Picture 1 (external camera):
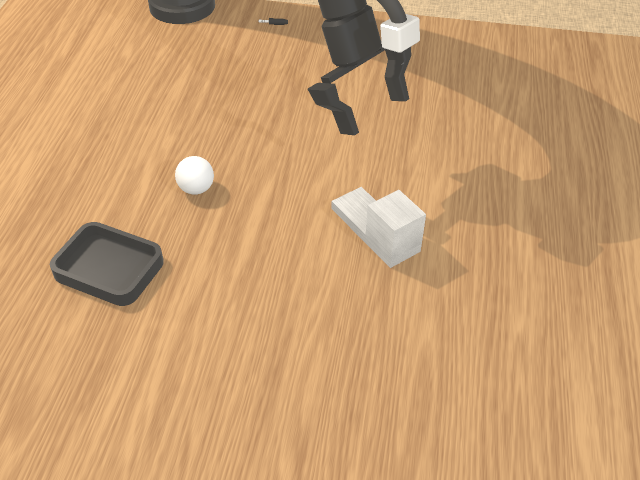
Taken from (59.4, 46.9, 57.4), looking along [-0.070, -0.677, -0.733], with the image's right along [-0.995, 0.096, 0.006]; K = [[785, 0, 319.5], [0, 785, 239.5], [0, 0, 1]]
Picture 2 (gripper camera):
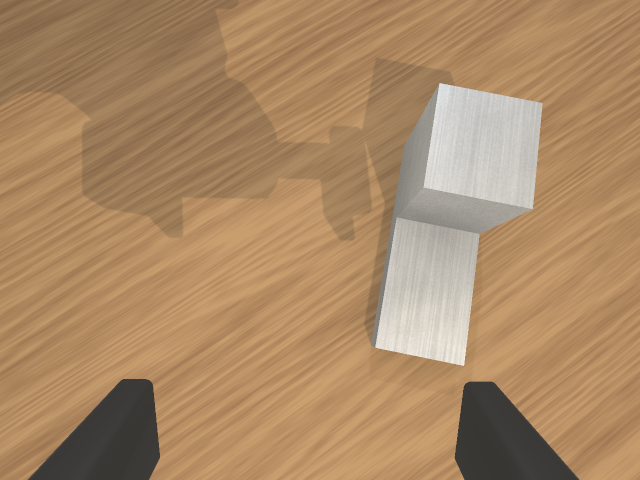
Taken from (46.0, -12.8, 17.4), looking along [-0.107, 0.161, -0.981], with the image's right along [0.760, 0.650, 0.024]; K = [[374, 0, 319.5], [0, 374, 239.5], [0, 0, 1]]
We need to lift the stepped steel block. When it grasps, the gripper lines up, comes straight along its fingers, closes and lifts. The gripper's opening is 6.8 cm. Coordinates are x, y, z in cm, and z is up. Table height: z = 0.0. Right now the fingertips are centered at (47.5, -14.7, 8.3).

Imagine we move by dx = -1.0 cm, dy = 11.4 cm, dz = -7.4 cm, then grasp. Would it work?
Yes

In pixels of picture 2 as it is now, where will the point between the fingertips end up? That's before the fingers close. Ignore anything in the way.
(453, 163)

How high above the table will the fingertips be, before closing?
0.9 cm

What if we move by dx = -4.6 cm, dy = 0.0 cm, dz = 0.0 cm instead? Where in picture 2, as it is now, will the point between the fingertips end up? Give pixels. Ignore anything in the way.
(163, 288)

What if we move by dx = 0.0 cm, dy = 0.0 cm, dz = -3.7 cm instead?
(309, 389)

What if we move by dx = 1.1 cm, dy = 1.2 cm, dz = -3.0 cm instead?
(362, 388)
